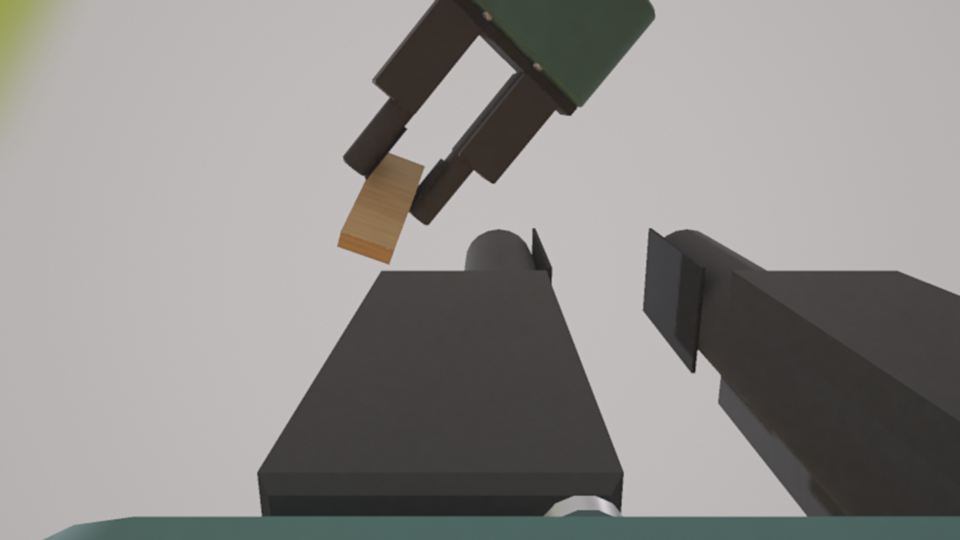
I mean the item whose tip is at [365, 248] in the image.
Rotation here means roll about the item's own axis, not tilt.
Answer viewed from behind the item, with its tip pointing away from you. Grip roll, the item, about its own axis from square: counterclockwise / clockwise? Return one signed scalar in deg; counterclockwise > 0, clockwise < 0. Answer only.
-23

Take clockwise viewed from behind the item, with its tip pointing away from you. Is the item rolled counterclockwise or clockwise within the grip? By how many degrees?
23 deg clockwise
